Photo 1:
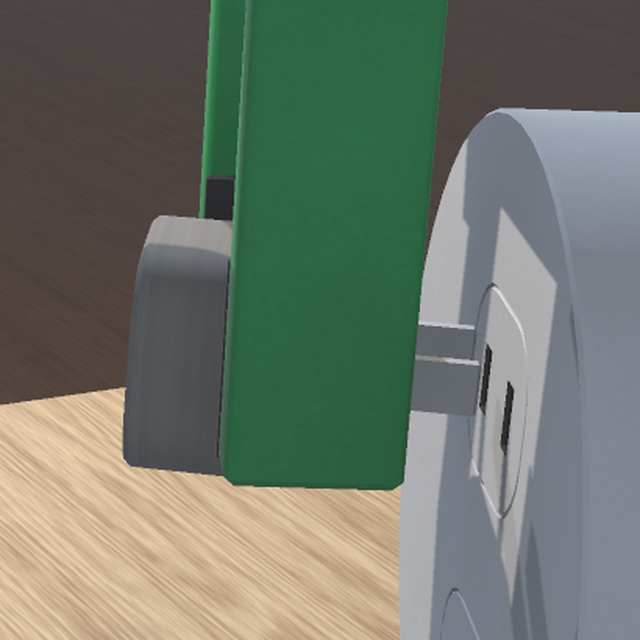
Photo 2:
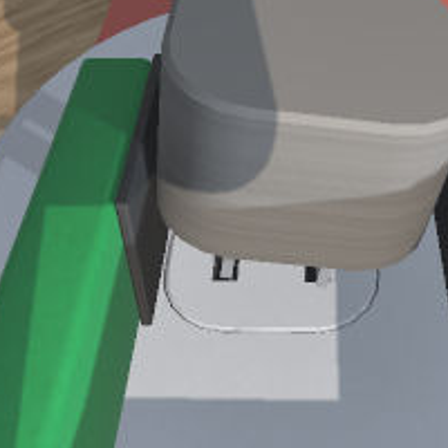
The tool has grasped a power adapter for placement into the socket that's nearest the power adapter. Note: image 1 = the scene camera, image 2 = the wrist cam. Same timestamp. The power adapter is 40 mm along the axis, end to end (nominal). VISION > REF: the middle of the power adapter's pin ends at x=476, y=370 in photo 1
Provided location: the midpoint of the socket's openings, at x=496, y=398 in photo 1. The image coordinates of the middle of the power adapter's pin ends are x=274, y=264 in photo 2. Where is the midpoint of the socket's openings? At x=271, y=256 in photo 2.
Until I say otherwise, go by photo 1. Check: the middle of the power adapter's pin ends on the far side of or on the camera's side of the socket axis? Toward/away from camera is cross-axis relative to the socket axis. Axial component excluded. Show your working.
Photo 1: leading end at x=476, y=370, socket at x=496, y=398
Photo 2: leading end at x=274, y=264, socket at x=271, y=256
Let g be the gap along the axis, d the offset away from photo 1's camera, and s the offset downward in photo 1
s ≈ -3.2 mm
In photo 1 it looks 2.3 mm out along the axis: 0.98 g + 0.22 d = 2.3
In photo 2 it looks 0.3 mm across the axis (right is positive): 0.96 d - 0.29 s = 0.3
Solving: g = 2.5 mm, d = -0.7 mm
Final answer: Camera's side

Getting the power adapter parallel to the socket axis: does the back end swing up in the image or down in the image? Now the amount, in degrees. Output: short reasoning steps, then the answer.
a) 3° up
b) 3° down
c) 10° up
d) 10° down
Leading end at x=476, y=370
30 mm back along its center line: x=220, y=345
If it were straight, that would be at x=220, y=360
The difference has a component of 15.0 px up in the image
At about 8.4 px/mm, that's 15.0 / 8.4 = 1.8 mm
Its back end leans asin(1.8 / 30) = 3° that way, so its leading end points down in the image
Final answer: b

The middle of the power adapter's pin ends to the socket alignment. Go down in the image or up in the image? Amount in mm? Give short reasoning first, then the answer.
Leading end at x=476, y=370, socket at x=496, y=398
Gap along the axis ≈ 2.5 mm
Pushed straight in, it lands at x=498, y=371
Its miss has a component of 27.2 px up in the image
Scale that way ≈ 8.5 px/mm
Offset = 27.2 / 8.5 = 3.2 mm
Final answer: 3.2 mm down

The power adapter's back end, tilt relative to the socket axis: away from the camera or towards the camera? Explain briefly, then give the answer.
If it were straight, the power adapter would be seen about 78° from end-on
It's seen about 86° from end-on
Its back end leans 86 - 78 = 8° away from the camera, so its leading end points towards the camera
Final answer: Away

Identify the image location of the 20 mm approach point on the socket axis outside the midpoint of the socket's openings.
x=325, y=391

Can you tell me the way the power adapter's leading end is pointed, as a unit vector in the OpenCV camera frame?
[0.98, 0.10, -0.17]

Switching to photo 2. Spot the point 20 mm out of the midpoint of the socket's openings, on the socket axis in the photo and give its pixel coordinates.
x=268, y=156

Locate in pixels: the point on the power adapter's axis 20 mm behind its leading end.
x=295, y=163

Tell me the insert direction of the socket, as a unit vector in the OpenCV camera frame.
[0.01, 0.77, 0.63]

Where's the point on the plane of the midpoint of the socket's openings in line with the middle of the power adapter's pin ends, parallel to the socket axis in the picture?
x=274, y=275
